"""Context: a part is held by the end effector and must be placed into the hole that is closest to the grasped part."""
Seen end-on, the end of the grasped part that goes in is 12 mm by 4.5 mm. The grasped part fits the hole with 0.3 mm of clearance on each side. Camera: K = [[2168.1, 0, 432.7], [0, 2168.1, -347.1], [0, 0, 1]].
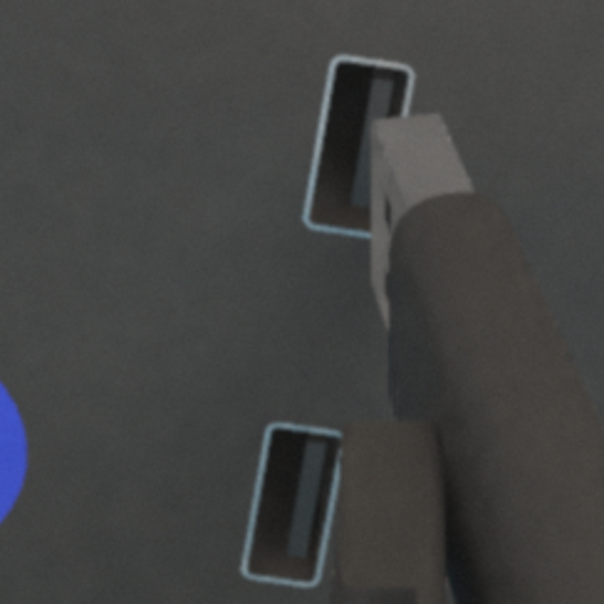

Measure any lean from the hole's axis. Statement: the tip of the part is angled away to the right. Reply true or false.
false
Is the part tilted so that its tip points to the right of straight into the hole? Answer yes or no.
no
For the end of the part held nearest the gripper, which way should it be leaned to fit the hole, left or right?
left
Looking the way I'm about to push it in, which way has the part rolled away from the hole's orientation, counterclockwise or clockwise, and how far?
Counterclockwise, 9°.
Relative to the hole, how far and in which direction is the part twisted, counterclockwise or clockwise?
It's twisted 9° counterclockwise.
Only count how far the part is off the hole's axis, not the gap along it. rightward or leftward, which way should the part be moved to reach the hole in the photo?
leftward
